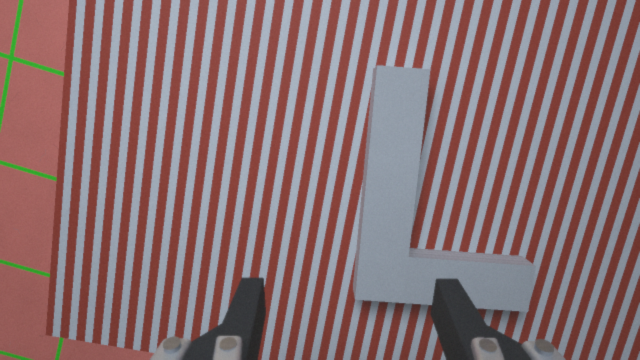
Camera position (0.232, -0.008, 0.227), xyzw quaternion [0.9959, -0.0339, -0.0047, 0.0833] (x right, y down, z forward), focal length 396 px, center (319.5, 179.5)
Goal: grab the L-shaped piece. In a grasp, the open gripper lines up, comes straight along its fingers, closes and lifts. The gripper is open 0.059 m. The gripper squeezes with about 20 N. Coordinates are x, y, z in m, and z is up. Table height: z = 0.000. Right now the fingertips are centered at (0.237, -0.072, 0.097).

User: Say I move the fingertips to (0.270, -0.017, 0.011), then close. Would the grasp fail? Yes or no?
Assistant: No

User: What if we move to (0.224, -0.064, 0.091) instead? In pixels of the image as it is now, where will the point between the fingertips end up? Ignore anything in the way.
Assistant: (311, 269)

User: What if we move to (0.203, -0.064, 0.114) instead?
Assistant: (238, 304)

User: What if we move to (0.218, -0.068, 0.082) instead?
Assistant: (296, 273)

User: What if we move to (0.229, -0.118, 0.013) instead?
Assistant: (329, 306)
